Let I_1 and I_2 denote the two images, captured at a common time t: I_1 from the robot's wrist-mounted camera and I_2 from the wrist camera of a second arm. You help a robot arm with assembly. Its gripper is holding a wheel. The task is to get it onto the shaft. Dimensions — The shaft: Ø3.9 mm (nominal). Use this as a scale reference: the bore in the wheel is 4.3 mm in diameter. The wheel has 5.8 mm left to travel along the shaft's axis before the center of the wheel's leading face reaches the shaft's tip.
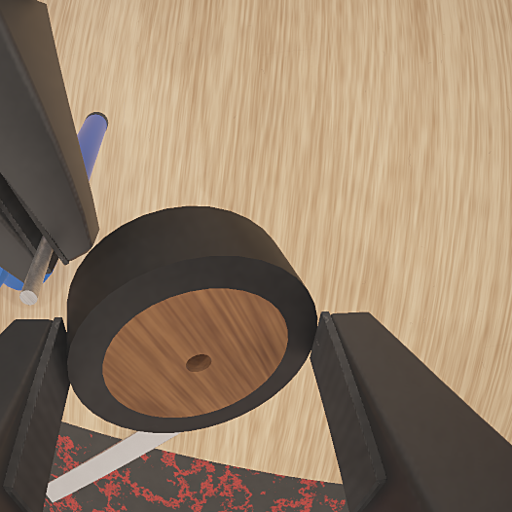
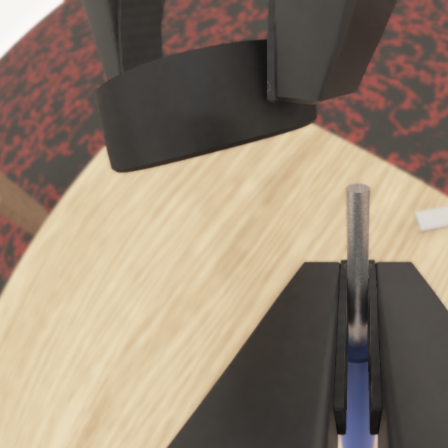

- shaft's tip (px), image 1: [28, 297]
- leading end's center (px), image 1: [180, 304]
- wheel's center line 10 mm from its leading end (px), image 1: [191, 341]
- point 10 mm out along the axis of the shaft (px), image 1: [17, 331]
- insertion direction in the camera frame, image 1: [-0.08, -0.60, 0.80]
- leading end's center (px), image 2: [213, 139]
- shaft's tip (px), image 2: [357, 188]
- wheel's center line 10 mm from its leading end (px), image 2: [204, 91]
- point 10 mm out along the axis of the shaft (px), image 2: [357, 125]
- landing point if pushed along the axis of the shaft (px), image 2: [218, 167]
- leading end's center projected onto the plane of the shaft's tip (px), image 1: [178, 285]
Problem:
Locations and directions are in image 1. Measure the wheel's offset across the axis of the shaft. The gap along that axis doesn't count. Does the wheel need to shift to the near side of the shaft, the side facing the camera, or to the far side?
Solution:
far
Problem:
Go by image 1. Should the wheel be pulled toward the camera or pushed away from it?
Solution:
pushed
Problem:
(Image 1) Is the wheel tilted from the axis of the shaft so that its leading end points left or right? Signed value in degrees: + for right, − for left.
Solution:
-8
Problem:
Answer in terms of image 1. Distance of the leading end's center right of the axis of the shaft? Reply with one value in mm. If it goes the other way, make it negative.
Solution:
30.0
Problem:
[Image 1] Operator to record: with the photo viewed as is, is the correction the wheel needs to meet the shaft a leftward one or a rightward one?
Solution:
Leftward
